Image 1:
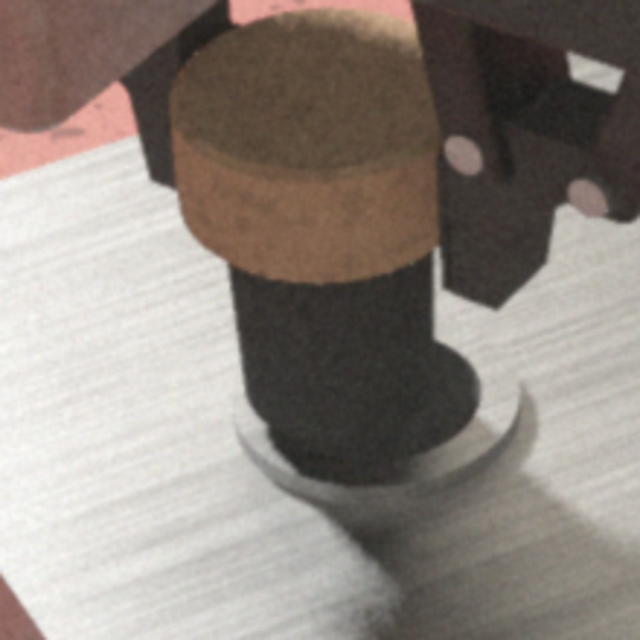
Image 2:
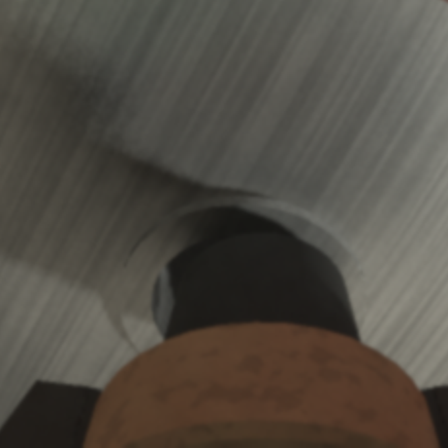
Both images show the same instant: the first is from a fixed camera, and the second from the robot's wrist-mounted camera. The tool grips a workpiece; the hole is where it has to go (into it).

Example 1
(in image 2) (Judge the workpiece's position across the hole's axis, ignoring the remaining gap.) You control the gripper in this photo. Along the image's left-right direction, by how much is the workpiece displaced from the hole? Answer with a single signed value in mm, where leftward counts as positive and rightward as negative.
-2.6 mm
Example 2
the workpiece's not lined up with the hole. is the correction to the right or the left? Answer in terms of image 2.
to the left
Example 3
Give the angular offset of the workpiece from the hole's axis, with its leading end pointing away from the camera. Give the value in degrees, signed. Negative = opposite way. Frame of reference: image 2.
0
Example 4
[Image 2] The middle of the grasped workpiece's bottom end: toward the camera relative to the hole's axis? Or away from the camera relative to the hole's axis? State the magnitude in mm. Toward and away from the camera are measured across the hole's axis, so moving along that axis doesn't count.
Toward, 3.3 mm
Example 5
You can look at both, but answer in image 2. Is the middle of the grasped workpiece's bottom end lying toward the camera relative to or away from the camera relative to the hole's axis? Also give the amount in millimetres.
Toward, 3.3 mm
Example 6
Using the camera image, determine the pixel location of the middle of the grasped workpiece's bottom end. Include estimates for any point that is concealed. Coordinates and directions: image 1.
(339, 382)
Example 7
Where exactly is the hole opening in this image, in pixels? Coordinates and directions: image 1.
(376, 394)
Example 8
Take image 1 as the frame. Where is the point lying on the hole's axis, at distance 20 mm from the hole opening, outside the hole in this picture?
(367, 253)
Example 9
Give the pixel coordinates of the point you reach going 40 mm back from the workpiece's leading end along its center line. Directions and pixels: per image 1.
(320, 88)
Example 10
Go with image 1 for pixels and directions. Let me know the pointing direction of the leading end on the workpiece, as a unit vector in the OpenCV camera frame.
[0.05, 0.79, 0.61]
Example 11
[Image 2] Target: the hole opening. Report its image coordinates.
(242, 309)
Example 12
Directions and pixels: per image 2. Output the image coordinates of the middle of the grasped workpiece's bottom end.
(262, 302)
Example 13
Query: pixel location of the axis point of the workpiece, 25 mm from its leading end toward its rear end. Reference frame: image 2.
(261, 437)
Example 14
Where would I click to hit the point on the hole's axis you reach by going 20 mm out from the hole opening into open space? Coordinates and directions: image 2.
(238, 408)
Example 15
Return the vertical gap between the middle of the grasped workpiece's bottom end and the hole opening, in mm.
3.0 mm
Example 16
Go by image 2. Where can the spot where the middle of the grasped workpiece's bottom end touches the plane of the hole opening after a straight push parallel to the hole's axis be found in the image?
(262, 290)
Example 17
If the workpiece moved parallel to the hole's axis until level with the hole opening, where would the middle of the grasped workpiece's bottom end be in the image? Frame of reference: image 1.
(340, 402)
